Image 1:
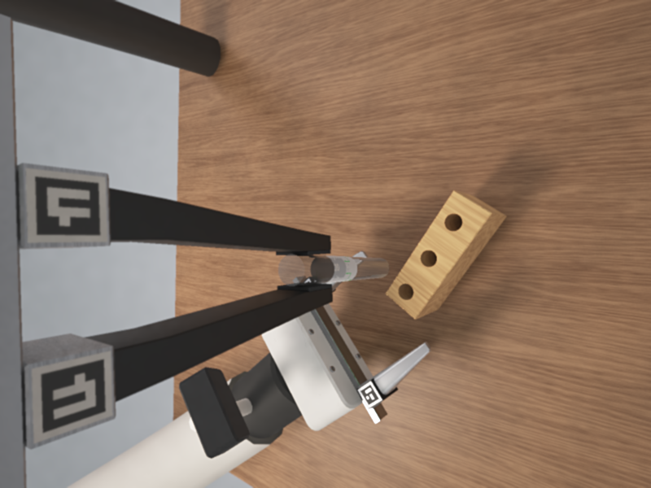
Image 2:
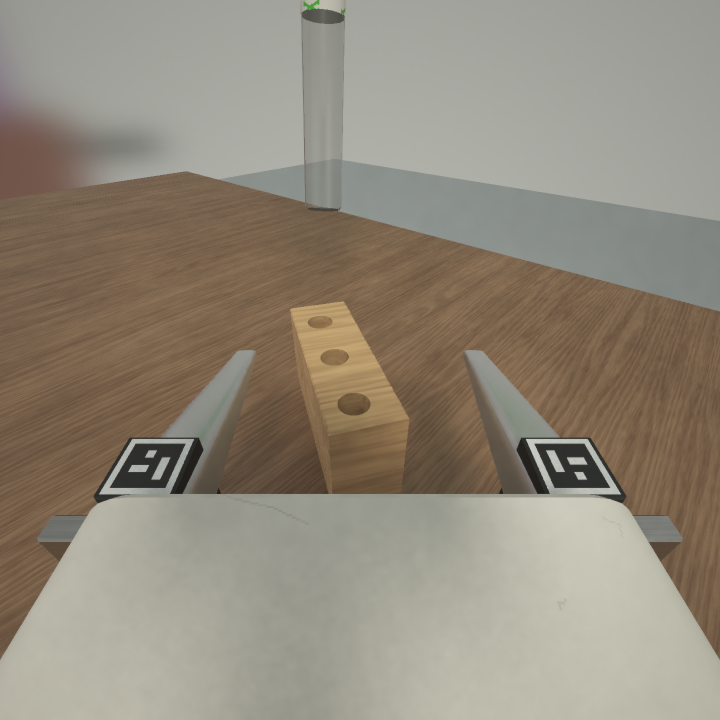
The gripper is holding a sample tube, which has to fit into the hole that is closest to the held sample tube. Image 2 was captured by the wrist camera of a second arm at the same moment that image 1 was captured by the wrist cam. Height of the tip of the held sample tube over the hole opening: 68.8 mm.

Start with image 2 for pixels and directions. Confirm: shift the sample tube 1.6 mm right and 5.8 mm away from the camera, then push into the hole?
Not yet. Swing the sample tube's back end 3 deg left and 9 deg toward the camera, pivoting on its leading end. Then make that move, and push it straight in.
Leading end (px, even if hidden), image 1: [380, 267]
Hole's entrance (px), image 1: [428, 258]
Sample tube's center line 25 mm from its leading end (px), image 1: [365, 268]
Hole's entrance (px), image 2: [334, 357]
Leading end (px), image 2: [323, 209]
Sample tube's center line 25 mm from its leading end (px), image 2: [323, 126]
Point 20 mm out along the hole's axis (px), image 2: [332, 320]
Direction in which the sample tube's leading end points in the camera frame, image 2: [-0.04, 0.88, 0.46]
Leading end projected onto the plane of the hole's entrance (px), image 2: [331, 364]
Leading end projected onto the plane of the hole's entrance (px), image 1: [422, 261]

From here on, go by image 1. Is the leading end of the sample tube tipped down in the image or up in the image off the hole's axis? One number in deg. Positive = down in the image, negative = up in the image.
2

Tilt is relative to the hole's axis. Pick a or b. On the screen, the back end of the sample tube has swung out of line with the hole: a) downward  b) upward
b

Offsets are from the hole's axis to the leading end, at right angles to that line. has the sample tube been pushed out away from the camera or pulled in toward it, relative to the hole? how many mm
pushed out away from the camera, 5.7 mm
